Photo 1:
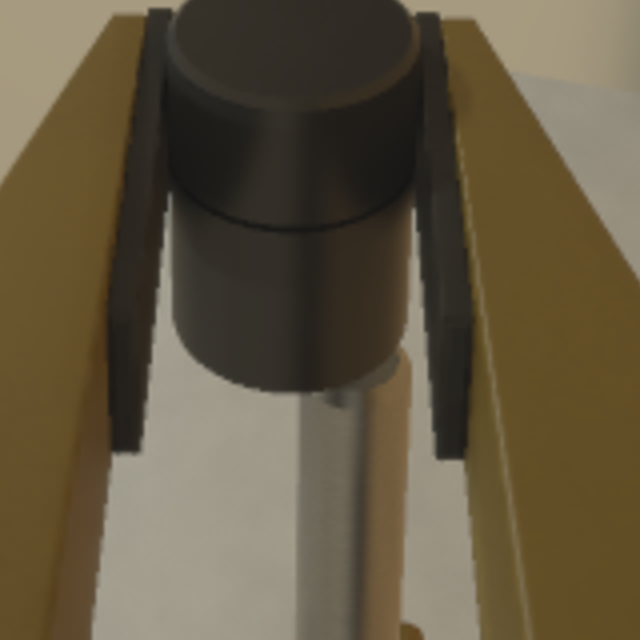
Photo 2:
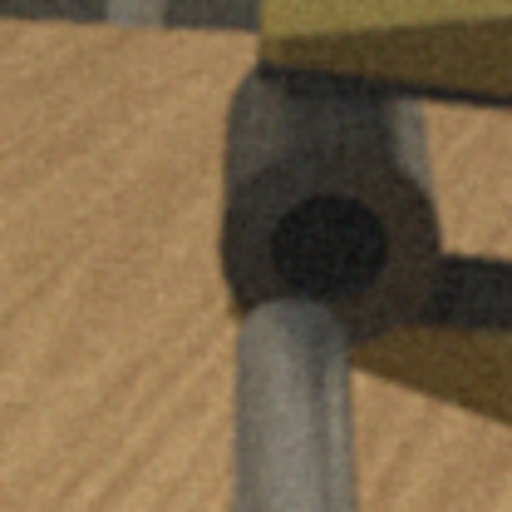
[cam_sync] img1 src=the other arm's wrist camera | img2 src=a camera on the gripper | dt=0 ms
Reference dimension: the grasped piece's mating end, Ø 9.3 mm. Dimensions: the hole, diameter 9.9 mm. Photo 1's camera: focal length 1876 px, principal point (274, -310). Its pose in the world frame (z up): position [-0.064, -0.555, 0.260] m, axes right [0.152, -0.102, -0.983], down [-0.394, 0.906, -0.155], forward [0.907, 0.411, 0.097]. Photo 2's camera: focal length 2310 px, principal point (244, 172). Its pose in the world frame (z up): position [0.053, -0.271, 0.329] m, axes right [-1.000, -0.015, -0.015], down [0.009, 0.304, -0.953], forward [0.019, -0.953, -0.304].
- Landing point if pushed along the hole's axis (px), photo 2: (291, 304)
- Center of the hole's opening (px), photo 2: (330, 248)
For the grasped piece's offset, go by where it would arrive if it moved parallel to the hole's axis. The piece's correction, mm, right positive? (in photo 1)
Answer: -5.3 mm
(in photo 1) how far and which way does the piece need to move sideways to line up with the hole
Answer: 5.3 mm left
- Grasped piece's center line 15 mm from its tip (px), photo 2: (292, 440)
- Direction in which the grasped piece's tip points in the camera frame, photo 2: [0.01, -0.39, 0.92]
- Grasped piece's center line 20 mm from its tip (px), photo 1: (350, 539)
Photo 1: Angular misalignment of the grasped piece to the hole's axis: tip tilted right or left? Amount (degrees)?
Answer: 0 degrees
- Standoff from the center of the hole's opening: 7.5 mm
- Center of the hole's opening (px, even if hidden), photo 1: (290, 306)
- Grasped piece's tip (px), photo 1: (355, 358)
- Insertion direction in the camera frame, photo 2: [0.01, -0.39, 0.92]
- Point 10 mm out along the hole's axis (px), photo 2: (332, 303)
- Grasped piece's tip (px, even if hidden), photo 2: (291, 346)
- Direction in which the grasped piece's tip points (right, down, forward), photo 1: [0.01, -0.92, -0.40]
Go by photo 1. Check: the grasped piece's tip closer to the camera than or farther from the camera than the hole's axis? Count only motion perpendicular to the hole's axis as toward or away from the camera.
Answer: Farther
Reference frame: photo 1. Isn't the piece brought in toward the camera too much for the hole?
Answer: No
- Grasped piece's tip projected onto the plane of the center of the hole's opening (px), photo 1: (358, 285)
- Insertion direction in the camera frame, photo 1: [0.01, -0.92, -0.40]
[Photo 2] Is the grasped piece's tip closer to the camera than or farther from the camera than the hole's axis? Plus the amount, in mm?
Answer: 4.9 mm farther
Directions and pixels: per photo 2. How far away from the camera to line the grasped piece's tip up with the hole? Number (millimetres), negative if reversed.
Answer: -4.9
